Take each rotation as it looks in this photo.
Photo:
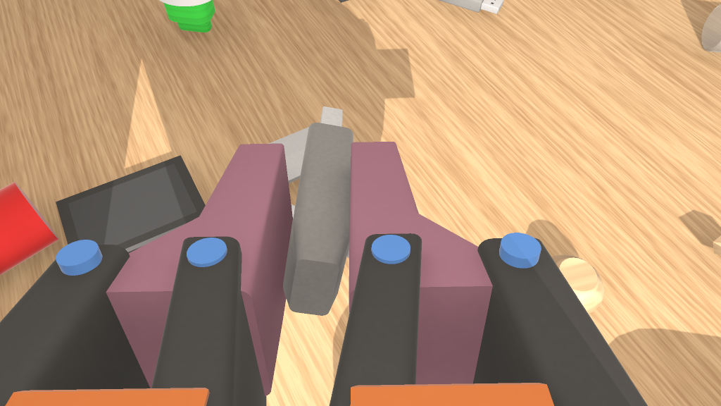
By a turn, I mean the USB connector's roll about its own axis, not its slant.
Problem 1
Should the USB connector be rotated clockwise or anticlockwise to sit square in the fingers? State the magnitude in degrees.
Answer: anticlockwise, 12°
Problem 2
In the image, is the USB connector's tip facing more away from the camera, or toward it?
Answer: away
